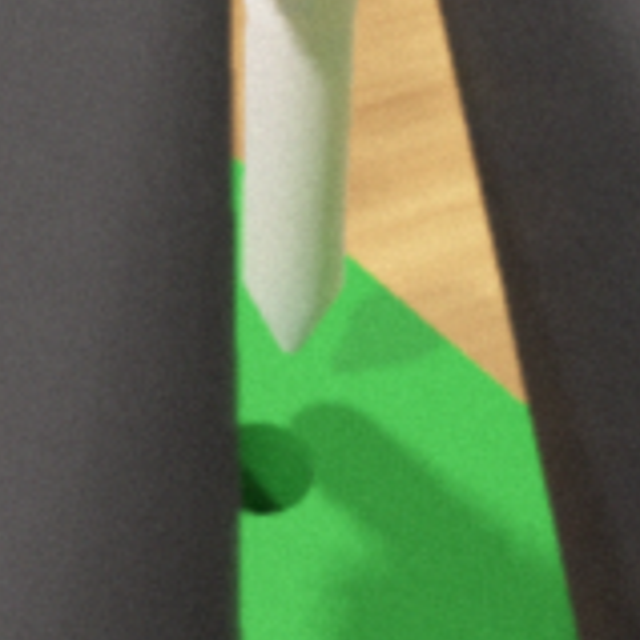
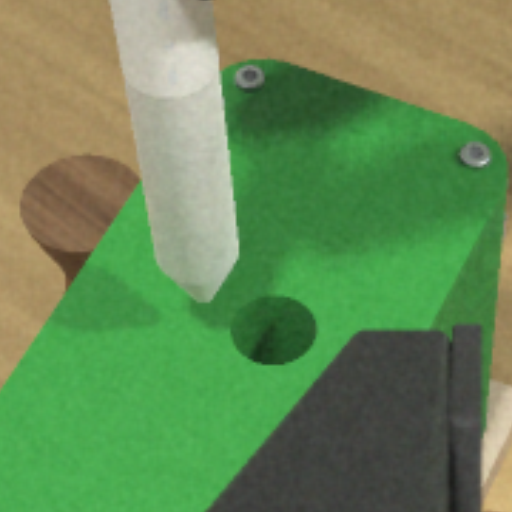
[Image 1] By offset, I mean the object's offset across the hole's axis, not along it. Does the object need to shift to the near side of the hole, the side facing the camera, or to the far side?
near
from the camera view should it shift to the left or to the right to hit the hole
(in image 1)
to the left
